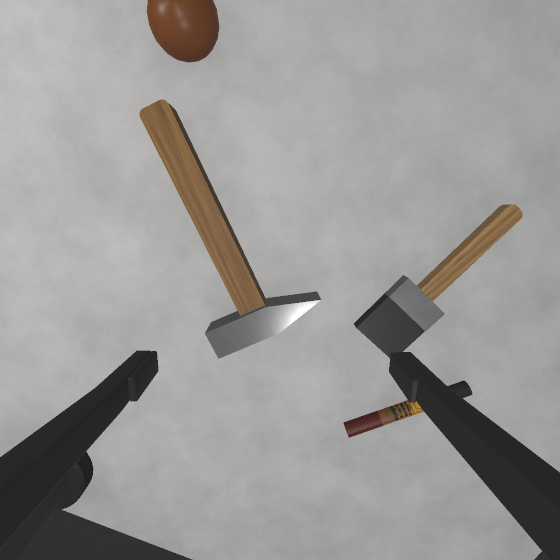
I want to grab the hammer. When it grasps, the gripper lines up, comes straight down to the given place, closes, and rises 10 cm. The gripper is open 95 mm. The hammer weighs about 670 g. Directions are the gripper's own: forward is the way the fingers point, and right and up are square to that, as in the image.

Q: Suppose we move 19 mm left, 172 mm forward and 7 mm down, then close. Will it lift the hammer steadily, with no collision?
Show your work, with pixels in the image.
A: Open fingertips: (205, 278) and (305, 279)
Their height above the table: 16 mm
Way in: clear.
The fingers overlap it by 6 mm from their tips.
Width at the pads: 28 mm
Once gripped, the pads press on it about 10° from head-on.
Weight: about 670 g
Center of mass: (251, 312), 36 mm horizontally from the middle of where it's gripped
That's more twist than the pads can resist.
Answer: No.

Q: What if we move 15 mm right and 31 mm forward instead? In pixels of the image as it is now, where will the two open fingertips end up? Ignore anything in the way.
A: (210, 330) and (396, 331)

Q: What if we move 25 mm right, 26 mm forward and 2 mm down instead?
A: (229, 338) and (421, 339)
